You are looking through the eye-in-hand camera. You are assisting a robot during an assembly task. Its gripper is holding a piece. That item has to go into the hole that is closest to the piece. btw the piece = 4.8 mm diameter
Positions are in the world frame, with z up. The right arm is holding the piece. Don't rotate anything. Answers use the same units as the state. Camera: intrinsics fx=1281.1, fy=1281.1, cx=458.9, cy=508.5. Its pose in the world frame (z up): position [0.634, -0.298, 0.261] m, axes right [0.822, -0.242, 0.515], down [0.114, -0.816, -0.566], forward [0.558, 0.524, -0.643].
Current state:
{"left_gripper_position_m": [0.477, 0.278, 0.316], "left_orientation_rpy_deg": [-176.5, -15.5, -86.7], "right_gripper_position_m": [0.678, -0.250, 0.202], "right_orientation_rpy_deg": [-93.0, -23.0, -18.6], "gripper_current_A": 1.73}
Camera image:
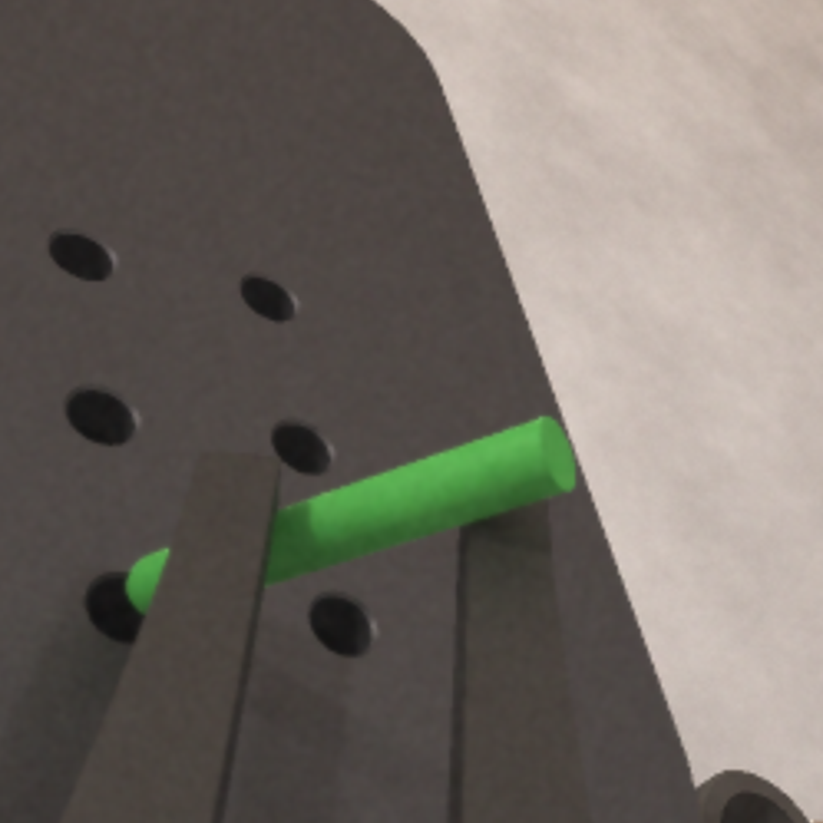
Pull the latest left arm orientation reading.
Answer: [-176.5, -15.5, -86.7]
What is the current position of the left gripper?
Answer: [0.477, 0.278, 0.316]
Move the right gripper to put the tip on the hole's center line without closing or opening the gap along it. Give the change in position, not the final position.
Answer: [0.000, 0.000, 0.000]
